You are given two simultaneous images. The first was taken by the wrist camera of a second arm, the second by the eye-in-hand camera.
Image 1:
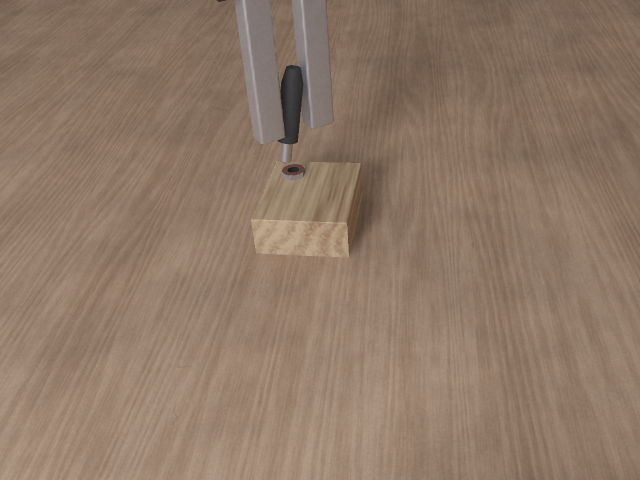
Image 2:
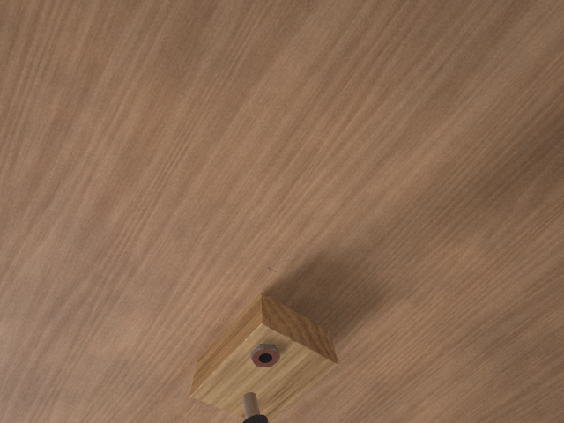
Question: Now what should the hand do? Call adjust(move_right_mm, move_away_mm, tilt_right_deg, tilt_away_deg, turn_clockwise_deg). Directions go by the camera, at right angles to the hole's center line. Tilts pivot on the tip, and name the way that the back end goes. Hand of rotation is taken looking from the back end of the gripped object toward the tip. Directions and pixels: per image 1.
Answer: adjust(3.3, 9.9, -10, -5, 0)
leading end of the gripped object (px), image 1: [285, 161]
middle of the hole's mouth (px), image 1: [293, 169]
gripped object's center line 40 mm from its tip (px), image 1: [292, 79]
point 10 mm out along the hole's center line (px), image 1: [291, 151]
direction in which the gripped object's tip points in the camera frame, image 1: [-0.10, 0.86, 0.50]
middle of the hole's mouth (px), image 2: [265, 358]
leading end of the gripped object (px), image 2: [249, 395]
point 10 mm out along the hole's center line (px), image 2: [266, 380]
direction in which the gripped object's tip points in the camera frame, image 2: [-0.28, -0.40, 0.87]
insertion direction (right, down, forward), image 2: [-0.09, -0.42, 0.91]
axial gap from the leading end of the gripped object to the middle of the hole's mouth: 10.4 mm
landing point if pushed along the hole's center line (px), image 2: [249, 371]
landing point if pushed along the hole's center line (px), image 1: [287, 180]
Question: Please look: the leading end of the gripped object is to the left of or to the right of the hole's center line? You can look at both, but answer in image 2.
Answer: left
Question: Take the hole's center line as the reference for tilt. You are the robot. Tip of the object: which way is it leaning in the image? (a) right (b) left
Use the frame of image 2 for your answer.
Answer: b
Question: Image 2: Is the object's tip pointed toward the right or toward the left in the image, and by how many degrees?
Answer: Toward the left, 11°
